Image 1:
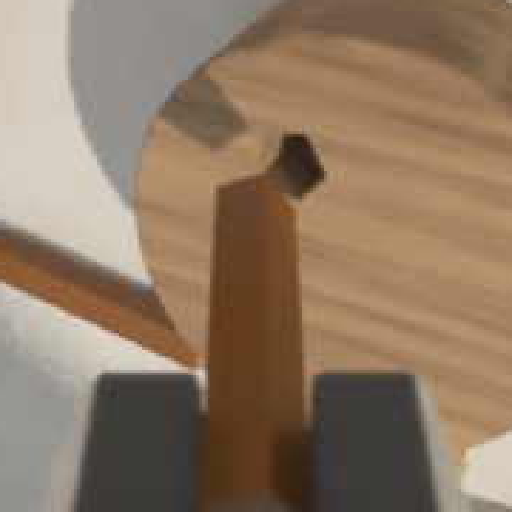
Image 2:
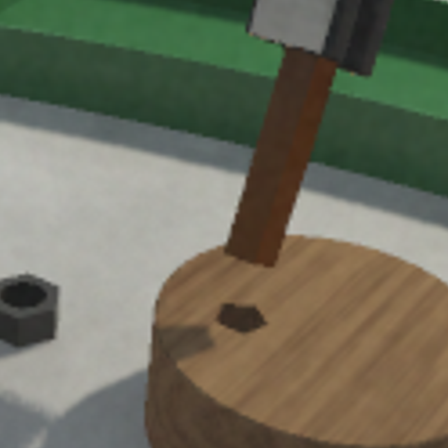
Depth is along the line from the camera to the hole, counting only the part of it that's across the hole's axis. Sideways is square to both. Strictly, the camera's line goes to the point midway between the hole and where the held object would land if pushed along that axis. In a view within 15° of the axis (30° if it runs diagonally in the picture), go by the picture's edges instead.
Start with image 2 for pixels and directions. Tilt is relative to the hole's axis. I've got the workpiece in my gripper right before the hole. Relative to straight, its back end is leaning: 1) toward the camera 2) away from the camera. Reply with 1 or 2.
2

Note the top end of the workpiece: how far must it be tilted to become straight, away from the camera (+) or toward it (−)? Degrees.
-23°

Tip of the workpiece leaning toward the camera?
Yes

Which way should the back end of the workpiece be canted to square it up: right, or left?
It should be canted left.
